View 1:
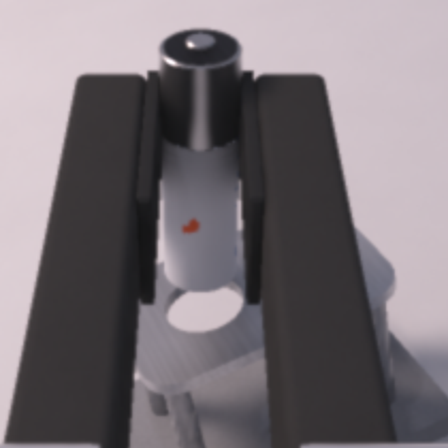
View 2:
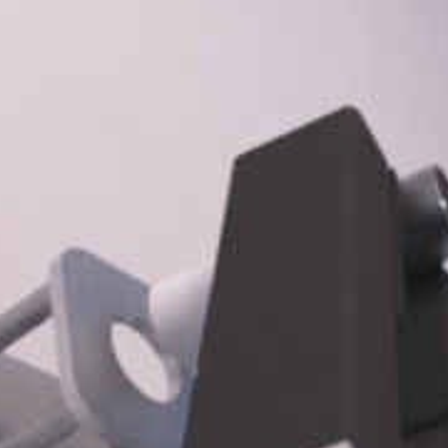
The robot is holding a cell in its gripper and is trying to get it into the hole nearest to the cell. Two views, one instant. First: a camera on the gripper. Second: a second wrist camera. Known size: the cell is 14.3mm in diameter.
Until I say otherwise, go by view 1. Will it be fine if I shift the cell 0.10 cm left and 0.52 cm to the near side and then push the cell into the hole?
No. Tilt the cell's rear end 10.3 degrees left, pivoting on its leading end. Then make that move, and guide it straight in.
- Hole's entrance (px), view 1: [203, 303]
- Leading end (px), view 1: [200, 269]
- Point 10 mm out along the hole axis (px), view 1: [194, 264]
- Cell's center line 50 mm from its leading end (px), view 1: [200, 46]
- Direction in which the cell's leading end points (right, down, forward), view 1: [0.00, 0.83, 0.56]
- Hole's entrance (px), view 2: [146, 358]
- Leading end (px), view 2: [171, 326]
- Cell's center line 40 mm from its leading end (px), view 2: [394, 231]
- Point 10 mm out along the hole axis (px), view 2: [194, 327]
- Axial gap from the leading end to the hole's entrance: 0.41 cm
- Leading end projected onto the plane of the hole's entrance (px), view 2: [152, 338]
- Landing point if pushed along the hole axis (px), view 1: [204, 285]

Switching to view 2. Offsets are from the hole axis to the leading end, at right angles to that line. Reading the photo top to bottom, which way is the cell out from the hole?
Toward the top

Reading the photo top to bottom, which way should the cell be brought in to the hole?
Toward the bottom

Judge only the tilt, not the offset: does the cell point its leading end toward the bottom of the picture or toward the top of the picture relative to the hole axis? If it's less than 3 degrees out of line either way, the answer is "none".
Up
